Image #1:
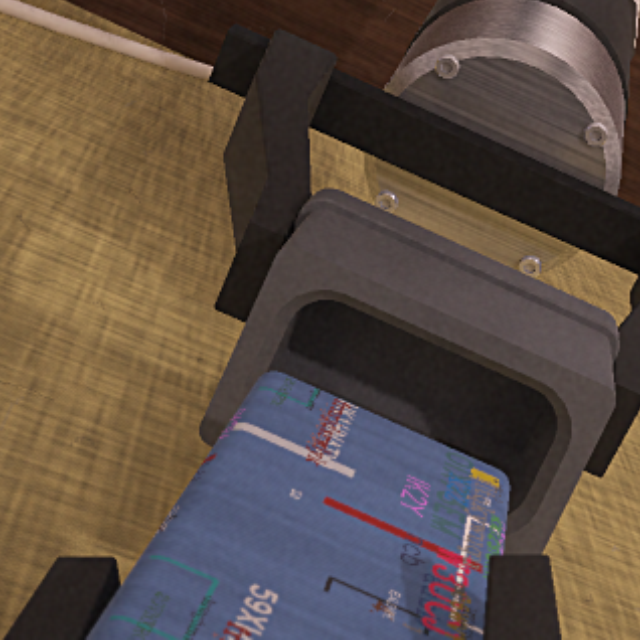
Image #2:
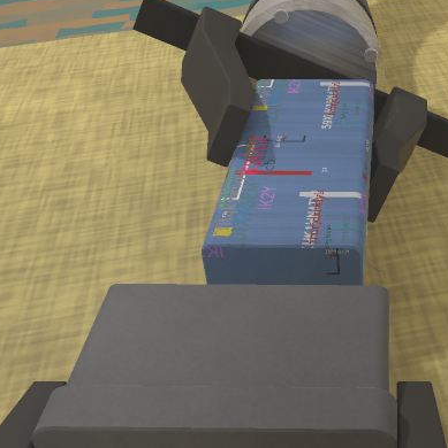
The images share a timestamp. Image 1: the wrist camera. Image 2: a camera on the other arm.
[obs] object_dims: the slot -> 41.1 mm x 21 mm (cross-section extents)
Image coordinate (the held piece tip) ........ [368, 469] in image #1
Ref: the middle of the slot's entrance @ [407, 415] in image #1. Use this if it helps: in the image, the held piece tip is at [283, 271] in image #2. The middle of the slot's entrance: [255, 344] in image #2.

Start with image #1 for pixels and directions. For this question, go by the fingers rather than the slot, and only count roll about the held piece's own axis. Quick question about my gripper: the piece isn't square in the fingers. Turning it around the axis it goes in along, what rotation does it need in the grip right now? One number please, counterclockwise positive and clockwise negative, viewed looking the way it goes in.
26°

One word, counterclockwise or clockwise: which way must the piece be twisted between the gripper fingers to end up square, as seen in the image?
counterclockwise

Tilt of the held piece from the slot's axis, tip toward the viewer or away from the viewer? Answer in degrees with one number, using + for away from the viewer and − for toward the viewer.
0

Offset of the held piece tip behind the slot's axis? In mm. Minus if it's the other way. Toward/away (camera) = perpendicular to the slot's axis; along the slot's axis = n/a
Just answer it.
-0.2
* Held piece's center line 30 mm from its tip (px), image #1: [324, 590]
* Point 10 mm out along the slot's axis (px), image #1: [398, 444]
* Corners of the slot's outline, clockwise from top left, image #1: [302, 290], [571, 410], [508, 538], [243, 421]
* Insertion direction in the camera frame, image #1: [0.00, -0.14, 0.99]
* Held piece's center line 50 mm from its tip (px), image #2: [307, 143]
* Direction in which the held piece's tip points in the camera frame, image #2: [-0.02, 0.55, -0.84]
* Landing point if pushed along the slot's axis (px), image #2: [269, 344]
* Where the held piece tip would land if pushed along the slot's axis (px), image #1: [389, 408]
